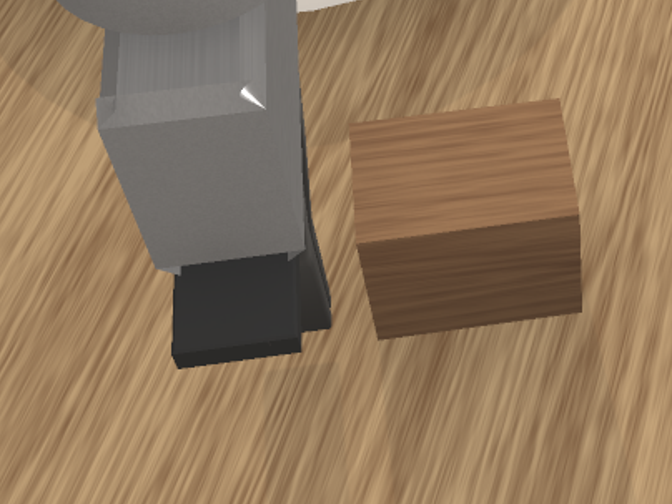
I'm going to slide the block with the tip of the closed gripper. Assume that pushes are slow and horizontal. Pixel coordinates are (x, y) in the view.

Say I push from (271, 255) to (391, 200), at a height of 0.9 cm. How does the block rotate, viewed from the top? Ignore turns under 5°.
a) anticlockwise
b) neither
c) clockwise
c
